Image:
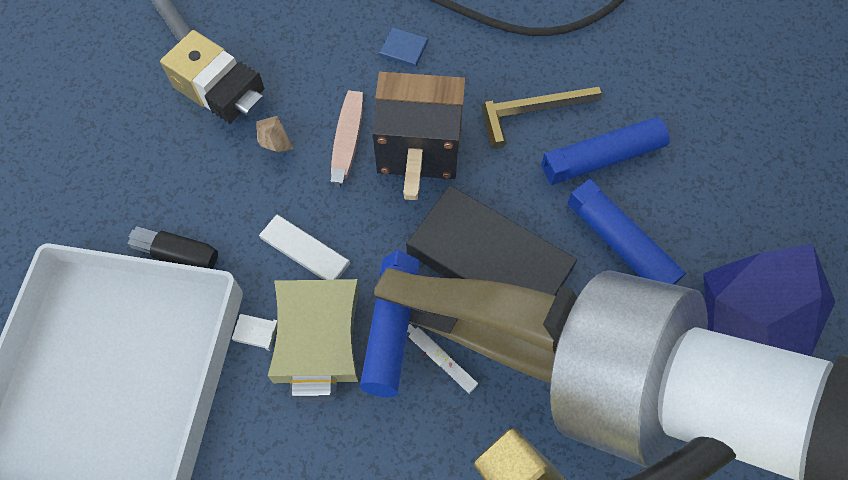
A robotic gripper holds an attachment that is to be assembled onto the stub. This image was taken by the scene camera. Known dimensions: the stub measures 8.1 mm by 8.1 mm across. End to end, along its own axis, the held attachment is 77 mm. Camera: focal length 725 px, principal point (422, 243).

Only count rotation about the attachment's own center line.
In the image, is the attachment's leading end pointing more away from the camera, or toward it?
away
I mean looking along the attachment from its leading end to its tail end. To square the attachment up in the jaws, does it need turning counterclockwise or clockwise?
counterclockwise
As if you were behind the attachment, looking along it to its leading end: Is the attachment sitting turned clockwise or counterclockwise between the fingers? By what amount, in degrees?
counterclockwise, 28°
